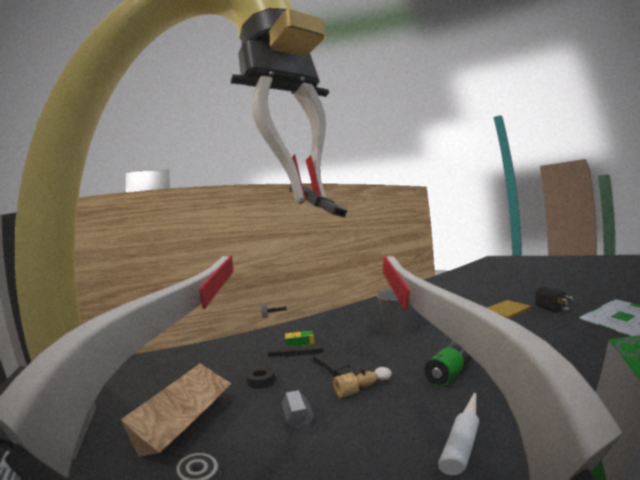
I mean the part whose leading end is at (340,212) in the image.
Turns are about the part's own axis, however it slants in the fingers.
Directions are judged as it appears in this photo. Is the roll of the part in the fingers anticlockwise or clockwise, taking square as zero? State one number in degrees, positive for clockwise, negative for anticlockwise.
15
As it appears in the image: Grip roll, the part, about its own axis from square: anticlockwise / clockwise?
Clockwise
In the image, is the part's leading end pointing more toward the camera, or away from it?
Toward
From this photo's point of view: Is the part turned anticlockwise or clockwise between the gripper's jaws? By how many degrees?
Clockwise, 15 degrees
